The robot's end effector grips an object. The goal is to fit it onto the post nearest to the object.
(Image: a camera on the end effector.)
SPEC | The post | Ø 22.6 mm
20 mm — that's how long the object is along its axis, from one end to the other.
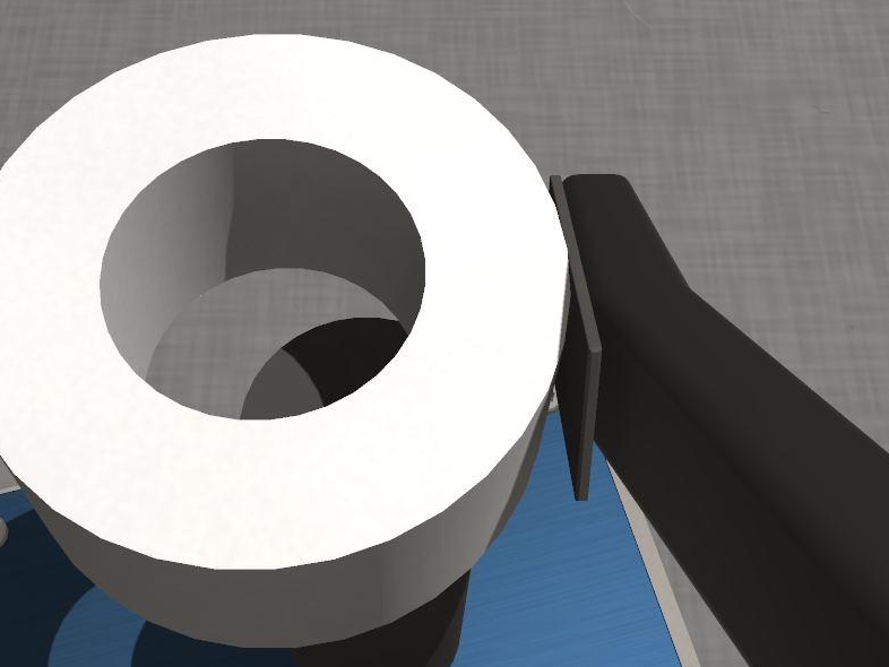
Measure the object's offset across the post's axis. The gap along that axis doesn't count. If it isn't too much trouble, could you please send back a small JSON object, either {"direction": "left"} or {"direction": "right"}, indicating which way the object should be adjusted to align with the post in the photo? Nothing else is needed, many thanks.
{"direction": "right"}
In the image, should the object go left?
No
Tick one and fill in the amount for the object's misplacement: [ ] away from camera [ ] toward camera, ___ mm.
Away from camera, 1.7 mm
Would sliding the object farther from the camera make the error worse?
Yes
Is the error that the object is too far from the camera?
Yes
